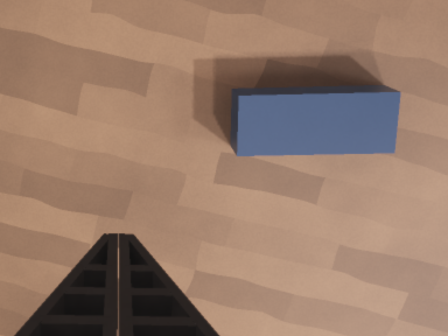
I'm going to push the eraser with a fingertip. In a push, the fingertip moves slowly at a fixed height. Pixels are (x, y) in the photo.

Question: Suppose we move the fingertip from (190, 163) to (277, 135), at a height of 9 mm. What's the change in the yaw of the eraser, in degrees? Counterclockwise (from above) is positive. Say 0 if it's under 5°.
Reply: 0
